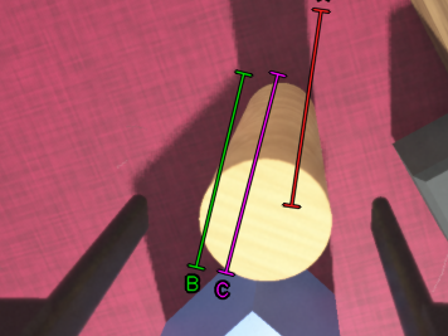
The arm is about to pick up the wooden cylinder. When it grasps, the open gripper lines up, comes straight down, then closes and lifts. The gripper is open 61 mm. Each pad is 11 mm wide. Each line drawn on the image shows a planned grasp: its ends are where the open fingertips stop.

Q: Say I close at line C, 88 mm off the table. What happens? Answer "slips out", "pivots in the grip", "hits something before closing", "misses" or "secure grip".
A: secure grip
